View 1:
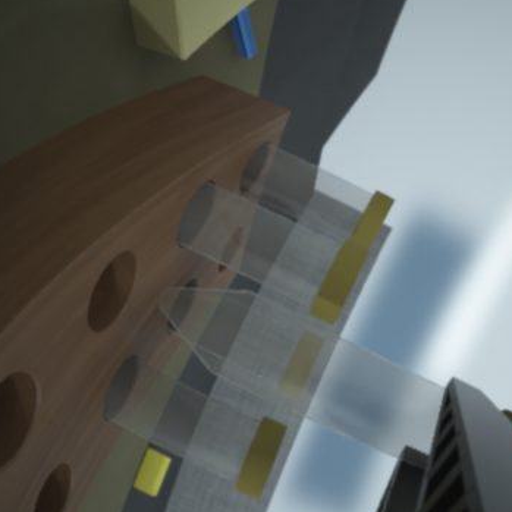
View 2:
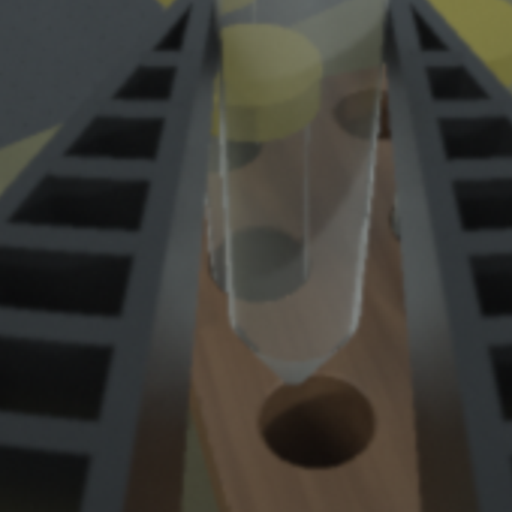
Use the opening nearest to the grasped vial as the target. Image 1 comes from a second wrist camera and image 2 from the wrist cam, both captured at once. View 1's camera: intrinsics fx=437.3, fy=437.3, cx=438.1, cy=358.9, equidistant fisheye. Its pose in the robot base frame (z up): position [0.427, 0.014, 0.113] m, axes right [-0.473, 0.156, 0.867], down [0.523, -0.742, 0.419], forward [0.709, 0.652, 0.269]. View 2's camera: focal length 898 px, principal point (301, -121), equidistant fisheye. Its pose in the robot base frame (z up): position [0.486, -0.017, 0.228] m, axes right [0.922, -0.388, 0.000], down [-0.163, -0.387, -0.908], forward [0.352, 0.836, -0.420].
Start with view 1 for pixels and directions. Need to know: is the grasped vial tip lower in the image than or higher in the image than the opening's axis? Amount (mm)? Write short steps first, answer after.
Tip at (164, 297), opening at (114, 292)
Gap along the axis ≈ 15.9 mm
Pushed straight in, it lands at (121, 274)
Its miss has a component of 19.1 px up in the image
Scale that way ≈ 3.55 px/mm
Offset = 19.1 / 3.55 = 5.4 mm
So: higher, 5.4 mm
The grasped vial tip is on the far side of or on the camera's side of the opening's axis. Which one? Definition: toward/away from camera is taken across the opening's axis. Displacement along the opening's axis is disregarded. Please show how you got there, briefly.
View 1: tip at (164, 297), opening at (114, 292)
View 2: tip at (292, 372), opening at (317, 418)
Let g be the gap along the axis, d the offset away from view 1's camera, and s the offset downward in view 1
s ≈ -5.4 mm
In view 1 it looks 13.7 mm out along the axis: 0.9 g + 0.44 d + 0.01 s = 13.7
In view 2 it looks -5.2 mm across the axis (right is positive): 0.53 d + 0.85 s = -5.2
Solving: g = 15.8 mm, d = -1.2 mm
So: camera's side
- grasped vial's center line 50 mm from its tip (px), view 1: (321, 376)
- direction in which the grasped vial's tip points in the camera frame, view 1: [-0.86, -0.43, -0.28]
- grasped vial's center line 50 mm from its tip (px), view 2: (296, 208)
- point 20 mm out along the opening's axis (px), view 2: (318, 369)
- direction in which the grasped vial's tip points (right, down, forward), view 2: [-0.02, 0.91, 0.42]
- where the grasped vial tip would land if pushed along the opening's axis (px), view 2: (293, 411)
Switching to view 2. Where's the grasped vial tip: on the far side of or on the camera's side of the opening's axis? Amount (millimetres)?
far side, 2.0 mm
